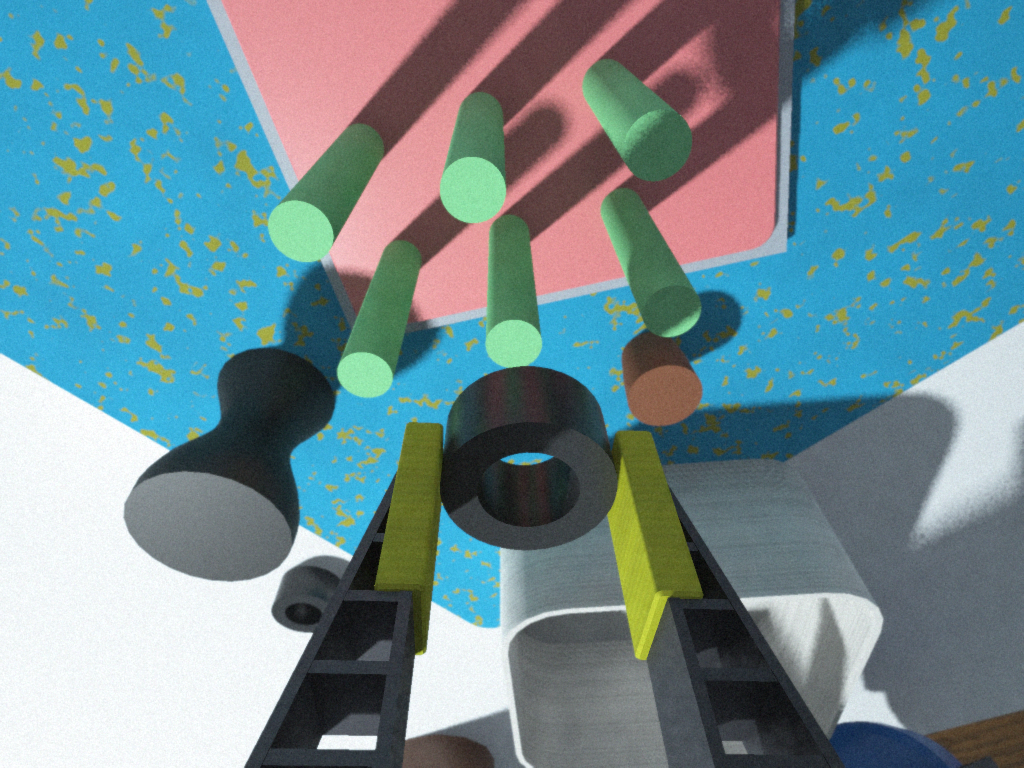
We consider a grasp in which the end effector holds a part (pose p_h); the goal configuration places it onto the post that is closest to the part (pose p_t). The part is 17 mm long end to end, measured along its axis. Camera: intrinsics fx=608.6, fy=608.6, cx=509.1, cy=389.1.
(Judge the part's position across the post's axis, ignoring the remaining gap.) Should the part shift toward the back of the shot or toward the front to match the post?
Toward the front
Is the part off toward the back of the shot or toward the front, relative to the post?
Toward the back
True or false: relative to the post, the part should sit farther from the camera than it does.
False
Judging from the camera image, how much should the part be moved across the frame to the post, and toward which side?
1.4 mm toward the left
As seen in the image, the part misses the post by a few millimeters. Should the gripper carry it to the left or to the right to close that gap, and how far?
To the left, 1.4 mm
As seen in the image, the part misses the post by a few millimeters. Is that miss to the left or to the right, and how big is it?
To the right, 1.4 mm
